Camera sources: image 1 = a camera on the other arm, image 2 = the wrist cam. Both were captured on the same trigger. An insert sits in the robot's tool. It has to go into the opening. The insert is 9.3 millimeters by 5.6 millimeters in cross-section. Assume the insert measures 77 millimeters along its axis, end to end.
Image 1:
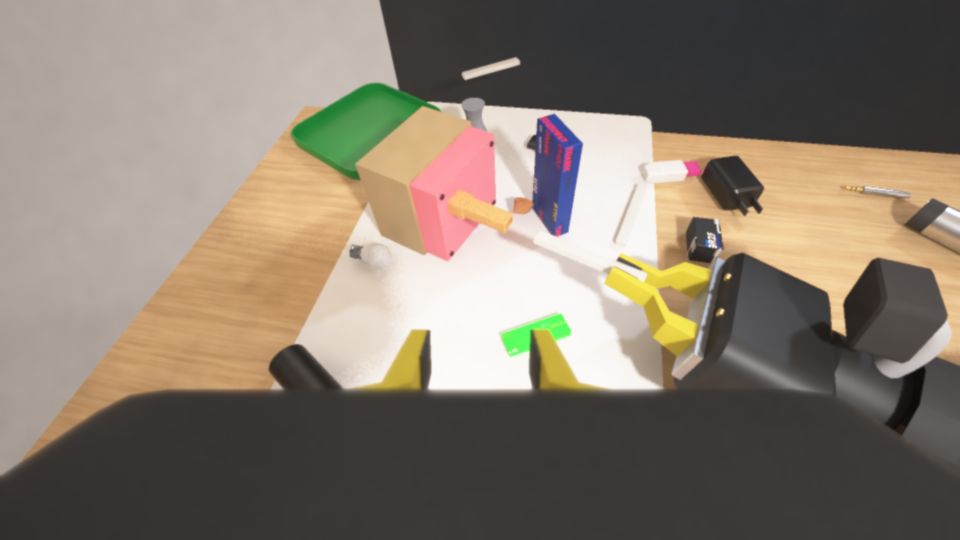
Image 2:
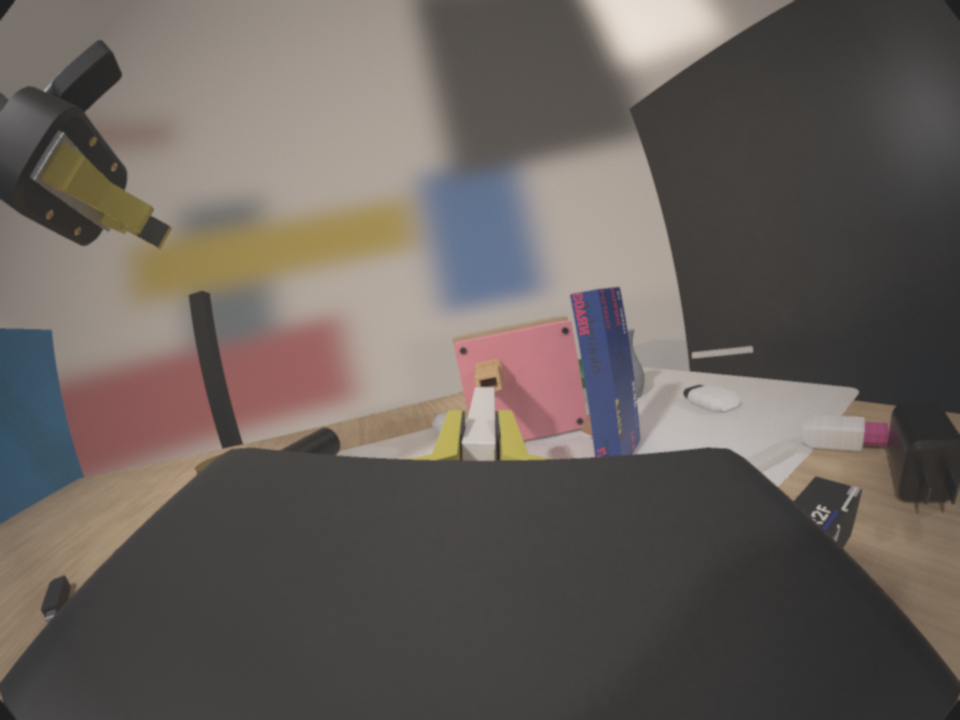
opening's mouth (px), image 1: (508, 223)
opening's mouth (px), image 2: (488, 383)
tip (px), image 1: (536, 236)
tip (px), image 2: (484, 393)

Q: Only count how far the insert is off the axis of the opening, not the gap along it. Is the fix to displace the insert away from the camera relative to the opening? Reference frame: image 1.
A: Yes
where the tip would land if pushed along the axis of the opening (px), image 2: (485, 384)

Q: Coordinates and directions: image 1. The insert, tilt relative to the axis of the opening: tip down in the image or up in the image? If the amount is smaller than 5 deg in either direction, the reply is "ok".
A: ok
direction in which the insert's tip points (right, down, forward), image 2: [0.03, -0.12, 0.99]
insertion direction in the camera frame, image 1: [-0.85, -0.39, 0.35]
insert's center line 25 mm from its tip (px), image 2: (483, 405)
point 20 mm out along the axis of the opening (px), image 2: (488, 391)
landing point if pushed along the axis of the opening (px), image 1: (507, 225)
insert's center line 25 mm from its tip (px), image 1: (568, 249)
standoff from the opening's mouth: 23.1 mm

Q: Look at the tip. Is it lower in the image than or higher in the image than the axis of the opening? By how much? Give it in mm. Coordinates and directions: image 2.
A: lower, 0.4 mm
